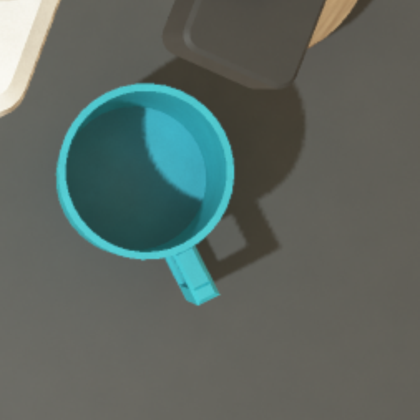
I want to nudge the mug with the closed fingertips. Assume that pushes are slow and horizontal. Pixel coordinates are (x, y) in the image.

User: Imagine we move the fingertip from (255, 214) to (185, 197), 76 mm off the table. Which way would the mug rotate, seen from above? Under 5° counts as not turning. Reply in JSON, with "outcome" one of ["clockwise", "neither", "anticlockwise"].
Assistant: {"outcome": "neither"}
